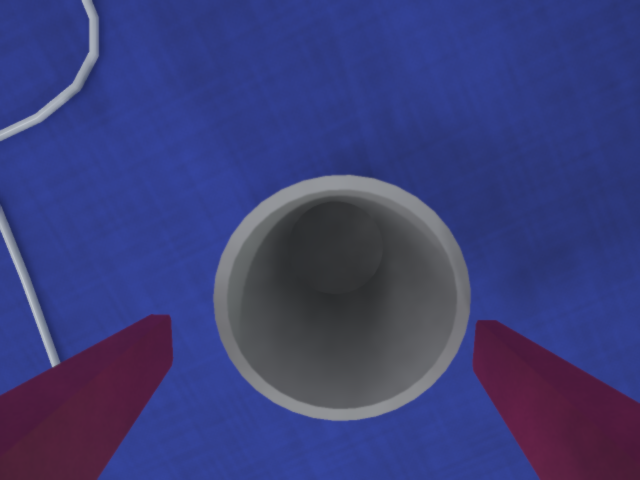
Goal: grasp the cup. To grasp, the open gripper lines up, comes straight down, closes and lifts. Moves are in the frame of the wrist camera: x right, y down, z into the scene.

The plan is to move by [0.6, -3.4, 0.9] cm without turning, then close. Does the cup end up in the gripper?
Yes.

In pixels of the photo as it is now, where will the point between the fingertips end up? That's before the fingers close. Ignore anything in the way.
[338, 241]

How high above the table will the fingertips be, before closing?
3.0 cm

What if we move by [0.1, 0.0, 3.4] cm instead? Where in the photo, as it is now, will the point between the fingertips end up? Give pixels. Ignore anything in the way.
[323, 322]

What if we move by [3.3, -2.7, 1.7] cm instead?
[409, 259]

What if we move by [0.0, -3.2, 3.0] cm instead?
[322, 246]

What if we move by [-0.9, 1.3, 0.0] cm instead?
[296, 379]

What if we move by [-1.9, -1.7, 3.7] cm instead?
[276, 281]
